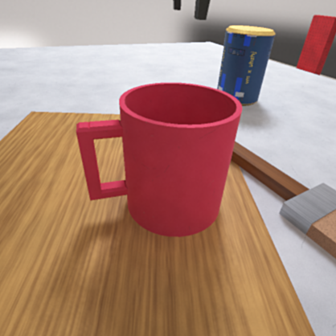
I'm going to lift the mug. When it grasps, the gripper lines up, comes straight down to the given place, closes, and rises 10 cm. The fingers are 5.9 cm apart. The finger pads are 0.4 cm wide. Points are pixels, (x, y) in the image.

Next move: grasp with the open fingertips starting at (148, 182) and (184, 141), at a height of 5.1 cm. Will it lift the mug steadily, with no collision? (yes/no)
yes
